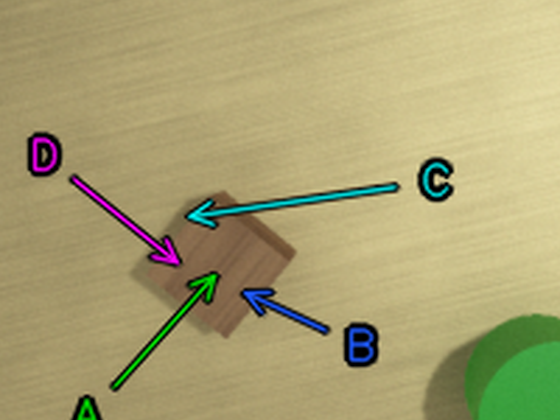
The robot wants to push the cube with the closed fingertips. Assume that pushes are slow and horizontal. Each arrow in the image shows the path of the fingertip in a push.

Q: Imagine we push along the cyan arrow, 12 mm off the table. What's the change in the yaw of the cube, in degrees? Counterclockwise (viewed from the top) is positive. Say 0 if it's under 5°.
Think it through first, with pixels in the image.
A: The push goes from (395, 187) to (190, 216).
In the image, it goes mostly left.
The center of mass is at (225, 262).
The push's line passes above the center of mass.
Pushing left, above the center of mass, turns it counterclockwise.
Answer: 39
